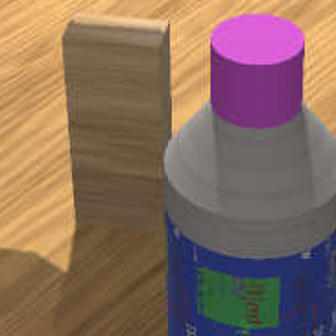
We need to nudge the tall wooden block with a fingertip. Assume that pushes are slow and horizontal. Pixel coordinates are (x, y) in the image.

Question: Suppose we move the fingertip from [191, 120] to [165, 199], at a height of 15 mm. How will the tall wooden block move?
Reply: It slides, and turns clockwise by about 45° (seen from above).

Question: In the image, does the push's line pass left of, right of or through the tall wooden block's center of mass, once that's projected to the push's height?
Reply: Right of it

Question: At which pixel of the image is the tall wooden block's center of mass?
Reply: [120, 126]
